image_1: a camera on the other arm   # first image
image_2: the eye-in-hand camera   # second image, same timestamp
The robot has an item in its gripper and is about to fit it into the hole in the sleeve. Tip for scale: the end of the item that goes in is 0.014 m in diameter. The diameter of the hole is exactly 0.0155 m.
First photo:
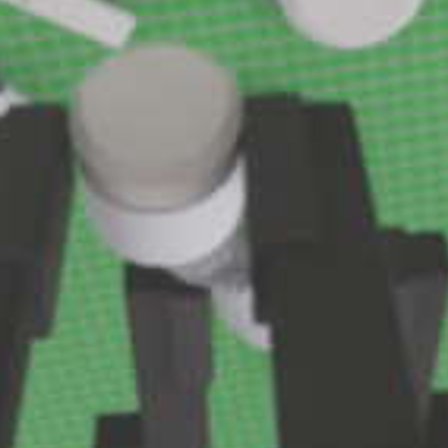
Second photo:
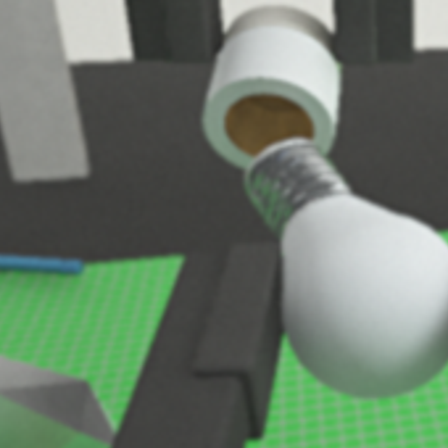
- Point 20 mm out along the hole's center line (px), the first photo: x=174, y=256
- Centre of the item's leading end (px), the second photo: x=282, y=167
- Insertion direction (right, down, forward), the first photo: [0.07, -0.60, -0.79]
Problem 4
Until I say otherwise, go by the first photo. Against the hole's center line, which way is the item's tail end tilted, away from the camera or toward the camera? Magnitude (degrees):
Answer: Away, 8 degrees
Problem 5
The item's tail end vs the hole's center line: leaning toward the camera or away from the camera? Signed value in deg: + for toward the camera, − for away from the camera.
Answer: -8
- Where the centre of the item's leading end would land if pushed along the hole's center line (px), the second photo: x=288, y=124
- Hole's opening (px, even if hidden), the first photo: x=166, y=195
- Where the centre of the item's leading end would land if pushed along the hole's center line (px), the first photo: x=190, y=199
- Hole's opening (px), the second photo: x=269, y=128
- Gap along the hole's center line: 11 mm
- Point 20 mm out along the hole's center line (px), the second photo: x=255, y=209
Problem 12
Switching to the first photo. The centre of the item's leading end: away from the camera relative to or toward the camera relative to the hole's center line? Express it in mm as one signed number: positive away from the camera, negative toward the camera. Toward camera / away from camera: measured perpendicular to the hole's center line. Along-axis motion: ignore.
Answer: -1
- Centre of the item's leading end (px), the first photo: x=193, y=234
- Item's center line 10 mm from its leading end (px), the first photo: x=227, y=247
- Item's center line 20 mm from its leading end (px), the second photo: x=341, y=254
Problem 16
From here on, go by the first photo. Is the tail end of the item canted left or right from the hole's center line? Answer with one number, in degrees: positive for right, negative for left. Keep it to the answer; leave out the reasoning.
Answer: +32
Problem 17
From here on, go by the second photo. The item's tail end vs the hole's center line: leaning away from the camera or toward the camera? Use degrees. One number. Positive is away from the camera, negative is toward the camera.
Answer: +2
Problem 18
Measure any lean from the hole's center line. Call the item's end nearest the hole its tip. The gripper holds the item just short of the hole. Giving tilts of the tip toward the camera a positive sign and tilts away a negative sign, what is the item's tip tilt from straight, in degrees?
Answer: +2°
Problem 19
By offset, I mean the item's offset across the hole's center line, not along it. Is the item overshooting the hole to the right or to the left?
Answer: right
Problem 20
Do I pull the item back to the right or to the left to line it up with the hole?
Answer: left
